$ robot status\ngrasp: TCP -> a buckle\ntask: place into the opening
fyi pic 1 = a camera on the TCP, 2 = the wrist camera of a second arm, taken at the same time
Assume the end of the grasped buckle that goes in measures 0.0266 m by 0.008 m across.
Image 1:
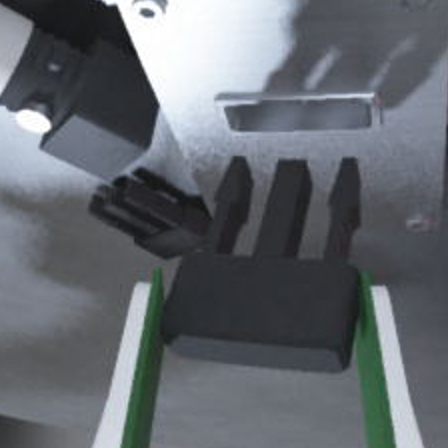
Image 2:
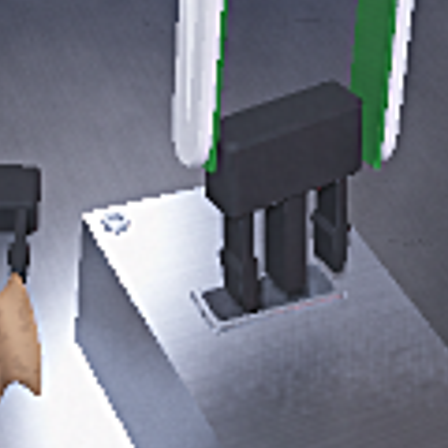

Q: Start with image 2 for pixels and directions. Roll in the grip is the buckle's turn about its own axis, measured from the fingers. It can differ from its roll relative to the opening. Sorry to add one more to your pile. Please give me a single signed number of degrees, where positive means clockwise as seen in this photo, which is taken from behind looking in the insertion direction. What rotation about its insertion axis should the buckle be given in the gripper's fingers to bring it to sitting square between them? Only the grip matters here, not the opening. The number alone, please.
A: 13

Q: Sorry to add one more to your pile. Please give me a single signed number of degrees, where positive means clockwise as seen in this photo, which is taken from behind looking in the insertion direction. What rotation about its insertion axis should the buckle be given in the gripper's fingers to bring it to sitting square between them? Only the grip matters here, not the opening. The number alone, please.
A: 13

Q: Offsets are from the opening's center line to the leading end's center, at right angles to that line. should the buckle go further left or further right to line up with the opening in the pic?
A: further left

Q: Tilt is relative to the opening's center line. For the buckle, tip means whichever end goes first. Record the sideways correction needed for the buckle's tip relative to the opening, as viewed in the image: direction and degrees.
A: Left, 10°

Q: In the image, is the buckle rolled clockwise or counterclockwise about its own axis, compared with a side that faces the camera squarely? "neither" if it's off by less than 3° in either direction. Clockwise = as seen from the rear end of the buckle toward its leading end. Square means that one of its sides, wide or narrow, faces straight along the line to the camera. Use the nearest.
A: counterclockwise

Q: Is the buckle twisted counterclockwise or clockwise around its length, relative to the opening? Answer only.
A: counterclockwise

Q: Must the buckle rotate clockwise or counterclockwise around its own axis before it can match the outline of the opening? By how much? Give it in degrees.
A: clockwise, 5°

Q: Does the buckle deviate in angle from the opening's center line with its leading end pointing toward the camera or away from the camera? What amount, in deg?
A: toward, 4°

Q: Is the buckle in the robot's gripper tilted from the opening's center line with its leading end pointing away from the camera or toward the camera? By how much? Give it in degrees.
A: toward, 4°

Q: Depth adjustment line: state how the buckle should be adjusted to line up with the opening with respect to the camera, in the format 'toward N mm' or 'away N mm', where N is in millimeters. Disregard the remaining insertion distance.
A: away 4.8 mm

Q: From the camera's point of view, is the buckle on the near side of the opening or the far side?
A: The near side.
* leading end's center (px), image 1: (296, 170)
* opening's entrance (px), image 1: (298, 117)
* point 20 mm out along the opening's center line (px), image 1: (290, 209)
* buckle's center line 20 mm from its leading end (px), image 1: (275, 257)
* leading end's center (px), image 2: (285, 280)
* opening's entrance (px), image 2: (269, 291)
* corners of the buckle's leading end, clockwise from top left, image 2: (224, 290), (324, 250), (346, 269), (245, 311)
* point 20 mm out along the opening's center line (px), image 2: (283, 219)
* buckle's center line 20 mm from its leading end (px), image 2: (284, 197)
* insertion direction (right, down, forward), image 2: [-0.14, 0.73, 0.67]
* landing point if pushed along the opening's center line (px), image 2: (279, 310)
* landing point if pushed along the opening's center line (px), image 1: (299, 134)

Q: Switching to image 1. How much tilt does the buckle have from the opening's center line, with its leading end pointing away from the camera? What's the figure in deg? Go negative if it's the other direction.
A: 8

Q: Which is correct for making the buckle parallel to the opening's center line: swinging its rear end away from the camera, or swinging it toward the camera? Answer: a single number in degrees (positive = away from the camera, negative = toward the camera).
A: 8

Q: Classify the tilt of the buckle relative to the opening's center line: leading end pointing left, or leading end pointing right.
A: right
